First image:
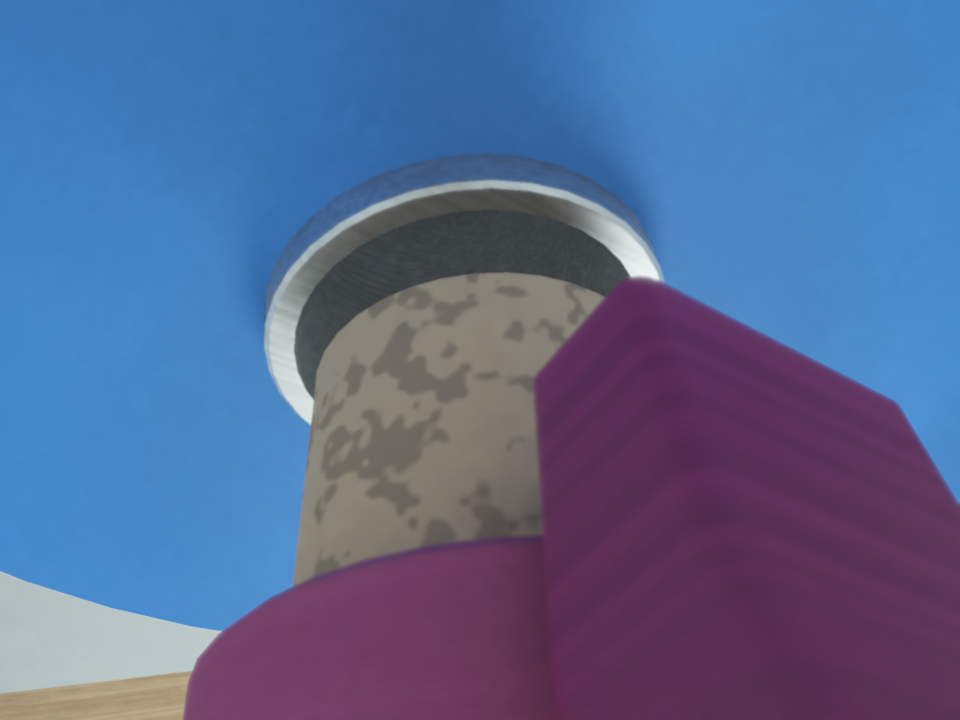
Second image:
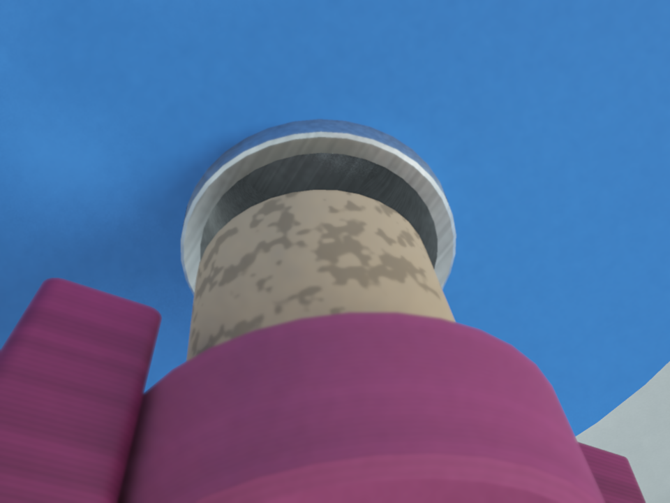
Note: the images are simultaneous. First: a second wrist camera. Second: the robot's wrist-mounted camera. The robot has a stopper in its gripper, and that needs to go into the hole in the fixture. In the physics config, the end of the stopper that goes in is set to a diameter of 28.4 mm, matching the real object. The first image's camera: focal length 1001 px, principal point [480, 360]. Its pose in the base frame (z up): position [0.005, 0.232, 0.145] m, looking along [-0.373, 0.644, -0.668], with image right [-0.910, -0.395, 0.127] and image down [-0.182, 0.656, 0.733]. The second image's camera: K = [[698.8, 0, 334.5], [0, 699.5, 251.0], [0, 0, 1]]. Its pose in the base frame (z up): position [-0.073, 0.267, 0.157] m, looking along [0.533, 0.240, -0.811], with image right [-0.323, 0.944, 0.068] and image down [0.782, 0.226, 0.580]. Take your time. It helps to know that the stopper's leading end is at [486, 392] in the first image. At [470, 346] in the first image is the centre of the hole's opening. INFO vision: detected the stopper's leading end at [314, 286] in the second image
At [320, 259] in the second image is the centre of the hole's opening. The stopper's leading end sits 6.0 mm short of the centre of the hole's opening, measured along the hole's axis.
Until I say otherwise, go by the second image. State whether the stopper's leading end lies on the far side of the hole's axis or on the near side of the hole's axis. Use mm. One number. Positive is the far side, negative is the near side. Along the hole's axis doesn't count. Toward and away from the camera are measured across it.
-1
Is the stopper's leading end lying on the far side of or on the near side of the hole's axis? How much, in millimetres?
1 mm to the near side
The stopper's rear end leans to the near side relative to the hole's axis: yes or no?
no
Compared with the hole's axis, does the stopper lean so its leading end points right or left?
left
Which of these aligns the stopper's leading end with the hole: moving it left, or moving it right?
right
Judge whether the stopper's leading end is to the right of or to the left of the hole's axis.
left
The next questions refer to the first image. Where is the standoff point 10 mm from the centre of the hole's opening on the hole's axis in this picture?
[486, 440]
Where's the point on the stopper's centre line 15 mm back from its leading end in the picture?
[499, 561]
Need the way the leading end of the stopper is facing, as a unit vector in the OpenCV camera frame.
[-0.06, -0.77, 0.64]
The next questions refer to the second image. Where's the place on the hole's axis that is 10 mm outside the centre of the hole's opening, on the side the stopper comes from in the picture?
[324, 311]
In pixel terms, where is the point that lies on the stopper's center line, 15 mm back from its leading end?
[328, 387]
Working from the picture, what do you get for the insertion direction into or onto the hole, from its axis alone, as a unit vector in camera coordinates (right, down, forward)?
[-0.07, -0.58, 0.81]
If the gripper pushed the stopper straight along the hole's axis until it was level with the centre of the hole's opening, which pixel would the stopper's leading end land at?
[312, 256]
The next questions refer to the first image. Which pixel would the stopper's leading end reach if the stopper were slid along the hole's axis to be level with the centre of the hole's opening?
[477, 338]
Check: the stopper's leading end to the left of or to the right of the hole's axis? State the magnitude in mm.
1 mm right
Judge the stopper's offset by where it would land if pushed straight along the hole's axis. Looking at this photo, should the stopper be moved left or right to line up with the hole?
It should be moved left.
